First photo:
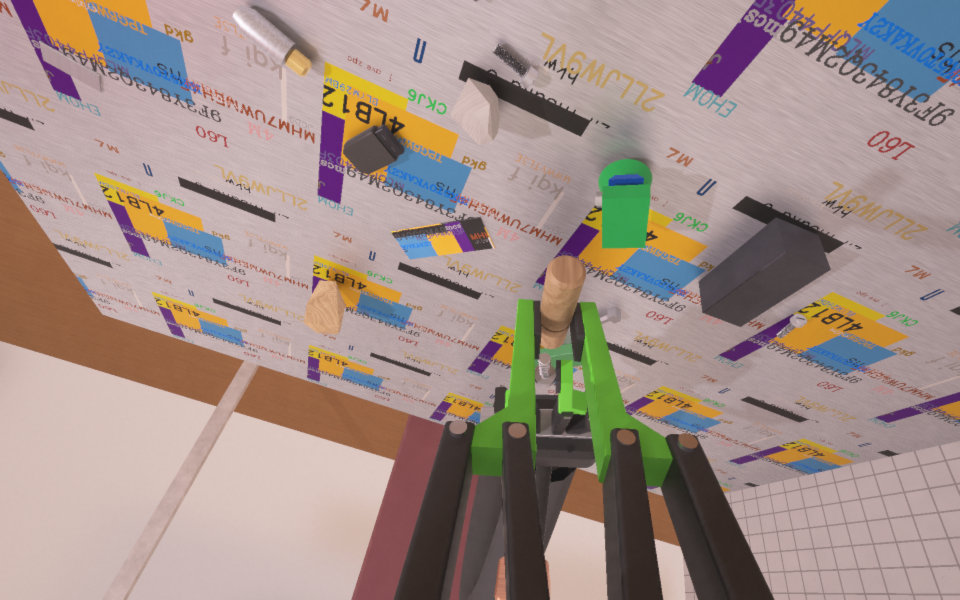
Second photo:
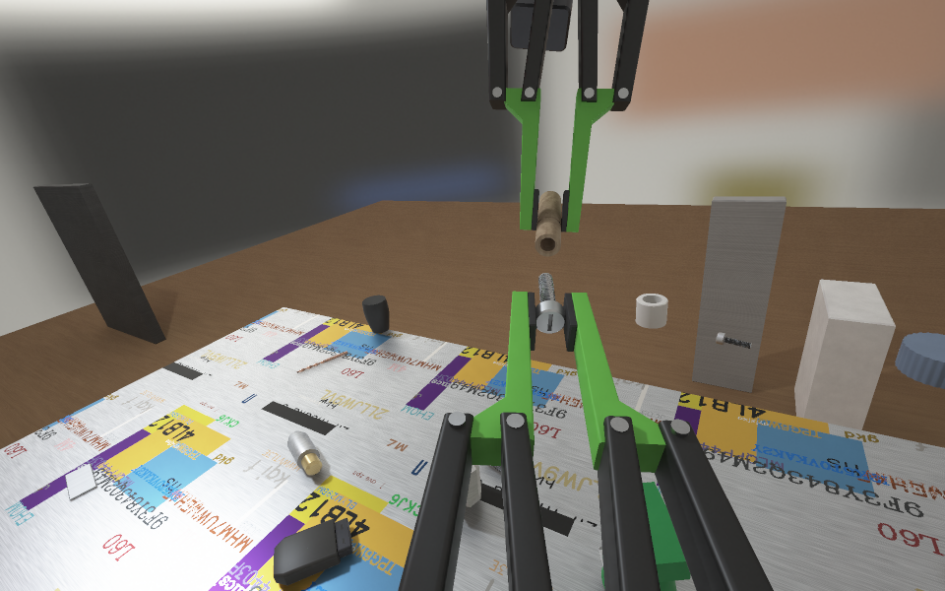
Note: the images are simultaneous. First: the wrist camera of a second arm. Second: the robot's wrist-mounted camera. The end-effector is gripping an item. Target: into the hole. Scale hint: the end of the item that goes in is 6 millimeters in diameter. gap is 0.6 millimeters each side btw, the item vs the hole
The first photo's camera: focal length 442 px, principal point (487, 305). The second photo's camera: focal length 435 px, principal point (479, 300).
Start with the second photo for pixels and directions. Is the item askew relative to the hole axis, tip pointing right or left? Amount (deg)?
Left, 5.2 degrees

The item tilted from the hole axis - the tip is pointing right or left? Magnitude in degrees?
Left, 5.2 degrees

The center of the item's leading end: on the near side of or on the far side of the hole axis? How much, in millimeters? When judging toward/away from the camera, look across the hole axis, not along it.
0 mm

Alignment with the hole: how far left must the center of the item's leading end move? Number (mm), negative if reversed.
0

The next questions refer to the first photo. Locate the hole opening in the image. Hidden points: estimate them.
(550, 335)

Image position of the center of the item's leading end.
(544, 358)

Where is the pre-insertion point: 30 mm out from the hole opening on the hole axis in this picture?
(544, 359)

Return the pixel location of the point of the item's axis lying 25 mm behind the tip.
(544, 374)

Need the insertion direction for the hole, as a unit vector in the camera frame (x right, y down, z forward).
[-0.03, -0.45, -0.89]

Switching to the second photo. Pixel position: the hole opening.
(547, 245)

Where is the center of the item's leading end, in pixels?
(545, 278)

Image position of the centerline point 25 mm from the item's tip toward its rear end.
(549, 315)

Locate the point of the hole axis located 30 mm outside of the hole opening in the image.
(545, 280)

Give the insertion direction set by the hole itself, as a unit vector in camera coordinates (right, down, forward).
[0.15, -0.59, 0.79]

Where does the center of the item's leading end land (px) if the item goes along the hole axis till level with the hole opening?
(547, 245)

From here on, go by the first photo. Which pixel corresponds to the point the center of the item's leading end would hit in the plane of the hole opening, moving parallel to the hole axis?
(550, 335)
